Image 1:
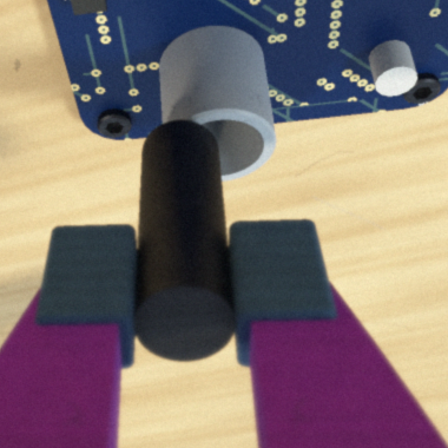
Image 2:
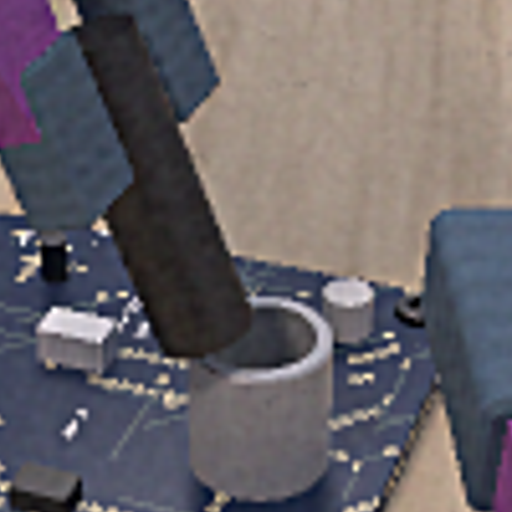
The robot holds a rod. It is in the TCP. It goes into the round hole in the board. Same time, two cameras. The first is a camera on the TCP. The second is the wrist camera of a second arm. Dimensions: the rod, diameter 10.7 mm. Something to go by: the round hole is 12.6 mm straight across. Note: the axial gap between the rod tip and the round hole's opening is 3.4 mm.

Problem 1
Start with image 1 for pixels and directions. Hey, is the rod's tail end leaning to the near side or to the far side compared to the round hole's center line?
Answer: Near side
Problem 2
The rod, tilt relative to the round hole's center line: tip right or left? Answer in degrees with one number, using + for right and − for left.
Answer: 1
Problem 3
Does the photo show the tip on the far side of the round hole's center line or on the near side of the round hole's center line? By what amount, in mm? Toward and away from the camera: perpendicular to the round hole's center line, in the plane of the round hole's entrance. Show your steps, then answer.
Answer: Image 1: tip at (180, 154), round hole at (220, 149)
Image 2: tip at (206, 331), round hole at (260, 336)
Let g be the gap along the axis, d the offset away from image 1's camera, and s the offset to the right in image 1
s ≈ -5.6 mm
In image 1 it looks 0.0 mm out along the axis: 0.77 g + 0.63 d + 0.02 s = 0.0
In image 2 it looks -5.6 mm across the axis (right is positive): 0.94 d + 0.34 s = -5.6
Solving: g = 3.4 mm, d = -3.9 mm
Answer: 3.9 mm to the near side
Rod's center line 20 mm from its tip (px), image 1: (182, 240)
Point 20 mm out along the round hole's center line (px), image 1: (232, 267)
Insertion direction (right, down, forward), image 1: [-0.03, -0.85, 0.53]
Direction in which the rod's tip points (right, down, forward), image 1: [0.03, -0.62, 0.79]
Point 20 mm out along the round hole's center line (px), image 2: (260, 176)
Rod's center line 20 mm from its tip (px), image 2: (139, 168)
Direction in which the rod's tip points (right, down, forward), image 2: [0.39, 0.83, 0.39]
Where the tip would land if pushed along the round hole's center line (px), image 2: (207, 357)
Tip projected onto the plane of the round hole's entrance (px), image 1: (178, 135)
